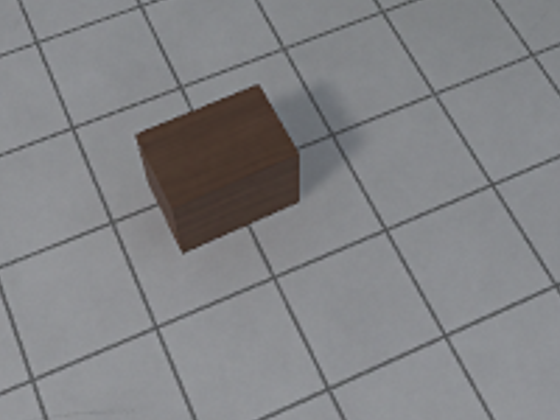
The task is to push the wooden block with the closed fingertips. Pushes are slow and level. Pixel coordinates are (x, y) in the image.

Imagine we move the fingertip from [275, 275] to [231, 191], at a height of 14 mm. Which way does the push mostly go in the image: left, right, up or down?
up

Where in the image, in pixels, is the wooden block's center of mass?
[220, 169]

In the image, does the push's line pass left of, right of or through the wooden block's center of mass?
Through it

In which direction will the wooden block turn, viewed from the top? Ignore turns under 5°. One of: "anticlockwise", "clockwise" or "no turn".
no turn
